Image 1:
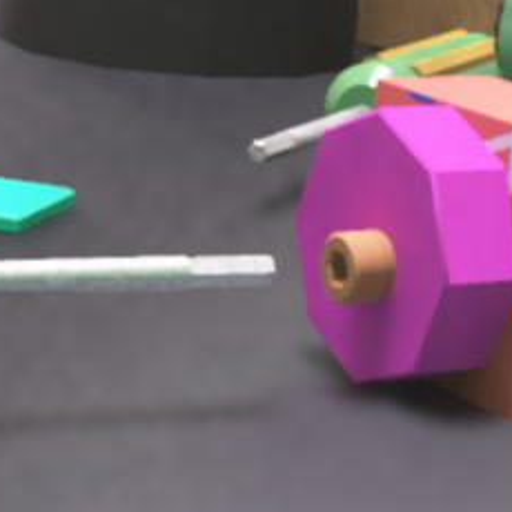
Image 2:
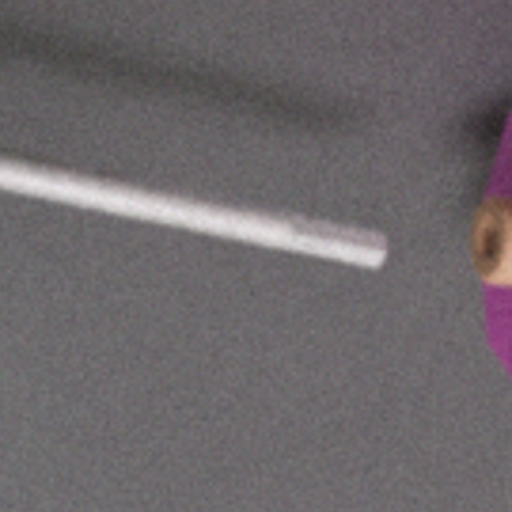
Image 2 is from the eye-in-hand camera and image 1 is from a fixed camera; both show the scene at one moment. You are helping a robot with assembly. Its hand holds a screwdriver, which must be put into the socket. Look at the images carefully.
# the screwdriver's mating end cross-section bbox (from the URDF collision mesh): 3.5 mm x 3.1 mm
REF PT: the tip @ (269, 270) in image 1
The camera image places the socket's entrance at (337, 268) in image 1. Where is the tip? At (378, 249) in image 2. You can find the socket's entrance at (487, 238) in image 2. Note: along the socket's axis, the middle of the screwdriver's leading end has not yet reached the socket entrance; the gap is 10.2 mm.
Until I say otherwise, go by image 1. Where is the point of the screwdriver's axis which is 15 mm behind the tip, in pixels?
(141, 274)
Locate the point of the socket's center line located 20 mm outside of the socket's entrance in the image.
(180, 279)
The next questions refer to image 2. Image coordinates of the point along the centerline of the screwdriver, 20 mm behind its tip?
(184, 207)
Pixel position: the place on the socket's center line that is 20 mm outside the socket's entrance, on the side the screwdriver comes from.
(286, 213)
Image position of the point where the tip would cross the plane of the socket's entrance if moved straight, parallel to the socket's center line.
(480, 261)
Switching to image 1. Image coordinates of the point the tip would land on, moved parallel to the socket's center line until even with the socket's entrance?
(348, 265)
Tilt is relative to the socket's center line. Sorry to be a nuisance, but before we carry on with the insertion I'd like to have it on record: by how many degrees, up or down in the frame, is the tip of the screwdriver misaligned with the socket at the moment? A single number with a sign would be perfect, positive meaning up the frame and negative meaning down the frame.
-2°
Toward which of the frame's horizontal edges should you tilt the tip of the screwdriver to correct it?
Toward the top edge
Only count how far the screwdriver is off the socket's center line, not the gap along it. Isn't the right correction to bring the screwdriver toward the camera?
No
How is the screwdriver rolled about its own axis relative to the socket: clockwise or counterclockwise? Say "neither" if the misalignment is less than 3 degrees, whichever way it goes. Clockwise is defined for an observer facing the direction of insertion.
counterclockwise
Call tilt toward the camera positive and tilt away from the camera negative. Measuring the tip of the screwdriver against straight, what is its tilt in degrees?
+7°
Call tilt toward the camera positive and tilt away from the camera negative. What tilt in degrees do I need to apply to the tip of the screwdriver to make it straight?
-7°
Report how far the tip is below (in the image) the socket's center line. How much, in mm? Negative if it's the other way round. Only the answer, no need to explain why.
0
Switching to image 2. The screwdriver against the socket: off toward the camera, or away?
away
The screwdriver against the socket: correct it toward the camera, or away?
toward the camera
